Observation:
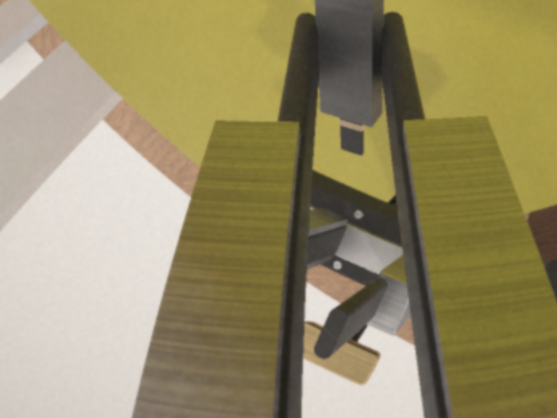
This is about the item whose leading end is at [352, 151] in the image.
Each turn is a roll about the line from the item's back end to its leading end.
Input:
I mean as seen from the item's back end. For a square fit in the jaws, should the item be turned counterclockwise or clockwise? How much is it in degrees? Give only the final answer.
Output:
27° counterclockwise
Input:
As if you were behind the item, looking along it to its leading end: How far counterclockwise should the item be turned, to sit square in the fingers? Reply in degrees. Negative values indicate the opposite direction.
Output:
27
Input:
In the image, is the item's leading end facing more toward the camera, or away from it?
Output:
Away
